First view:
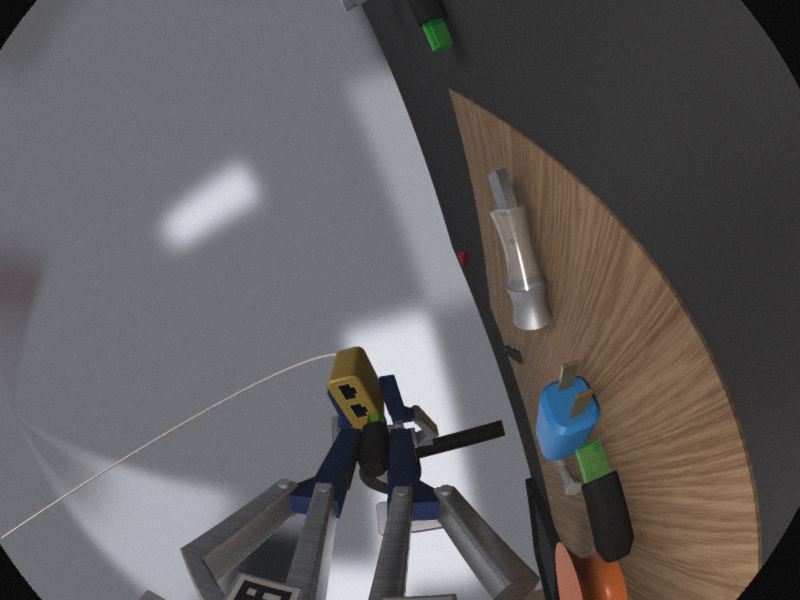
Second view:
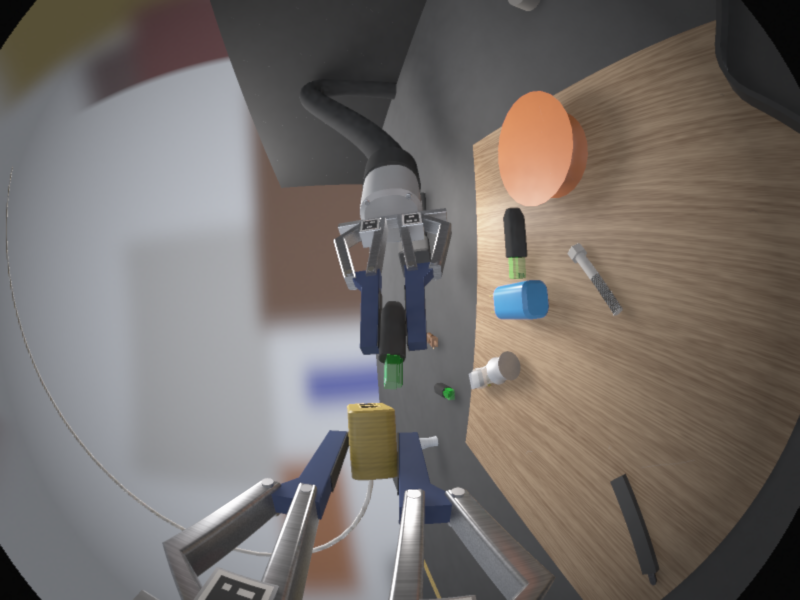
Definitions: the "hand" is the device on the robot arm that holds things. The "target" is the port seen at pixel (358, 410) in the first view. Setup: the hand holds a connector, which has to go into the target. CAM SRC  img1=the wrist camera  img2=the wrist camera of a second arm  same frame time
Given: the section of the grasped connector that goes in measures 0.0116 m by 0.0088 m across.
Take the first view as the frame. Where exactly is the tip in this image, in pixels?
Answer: (376, 420)
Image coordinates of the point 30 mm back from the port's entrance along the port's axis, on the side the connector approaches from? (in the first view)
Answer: (354, 448)
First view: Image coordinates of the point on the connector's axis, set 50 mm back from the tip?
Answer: (373, 469)
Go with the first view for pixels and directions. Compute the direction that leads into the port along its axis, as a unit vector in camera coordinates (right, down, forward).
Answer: [0.01, -0.40, 0.92]
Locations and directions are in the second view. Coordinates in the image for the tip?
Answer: (391, 385)
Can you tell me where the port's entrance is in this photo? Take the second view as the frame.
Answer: (367, 406)
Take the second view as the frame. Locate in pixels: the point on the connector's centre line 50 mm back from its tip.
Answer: (393, 305)
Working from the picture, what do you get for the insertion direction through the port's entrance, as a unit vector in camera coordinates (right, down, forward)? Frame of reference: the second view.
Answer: [0.05, 0.95, -0.29]
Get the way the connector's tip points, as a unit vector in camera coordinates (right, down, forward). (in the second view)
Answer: [-0.03, 0.80, -0.60]
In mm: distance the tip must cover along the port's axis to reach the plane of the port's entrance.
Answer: 10.3 mm
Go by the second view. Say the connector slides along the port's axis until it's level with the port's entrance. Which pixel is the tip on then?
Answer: (392, 405)
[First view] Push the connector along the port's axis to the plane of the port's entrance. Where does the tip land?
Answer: (377, 408)
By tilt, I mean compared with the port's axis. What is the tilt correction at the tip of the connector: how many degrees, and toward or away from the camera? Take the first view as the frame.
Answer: 21° toward the camera
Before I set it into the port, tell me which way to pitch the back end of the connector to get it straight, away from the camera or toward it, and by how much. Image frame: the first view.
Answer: Away from the camera by 21°
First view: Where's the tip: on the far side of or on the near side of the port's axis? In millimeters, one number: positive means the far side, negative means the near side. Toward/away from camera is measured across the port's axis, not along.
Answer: -4.2
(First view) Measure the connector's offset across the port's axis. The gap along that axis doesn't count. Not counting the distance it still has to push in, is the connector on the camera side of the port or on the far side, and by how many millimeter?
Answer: On the camera side, 4.2 mm.
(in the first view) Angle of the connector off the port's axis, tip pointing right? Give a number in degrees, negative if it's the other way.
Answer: 2
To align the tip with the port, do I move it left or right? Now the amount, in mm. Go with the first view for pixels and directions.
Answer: left, 11.7 mm
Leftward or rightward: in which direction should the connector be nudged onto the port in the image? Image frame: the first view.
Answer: Leftward
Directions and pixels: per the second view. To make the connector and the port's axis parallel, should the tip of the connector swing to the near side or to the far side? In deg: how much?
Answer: far side, 20°
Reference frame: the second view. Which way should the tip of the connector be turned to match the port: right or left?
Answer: Right
